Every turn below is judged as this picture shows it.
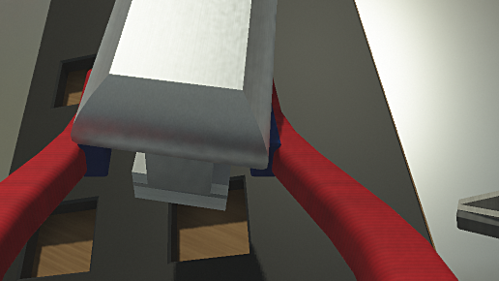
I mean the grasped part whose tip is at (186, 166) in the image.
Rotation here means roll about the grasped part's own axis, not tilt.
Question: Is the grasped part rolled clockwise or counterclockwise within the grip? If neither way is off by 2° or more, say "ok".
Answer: Clockwise
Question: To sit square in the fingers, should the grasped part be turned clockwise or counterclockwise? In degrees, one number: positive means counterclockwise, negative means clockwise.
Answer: 9
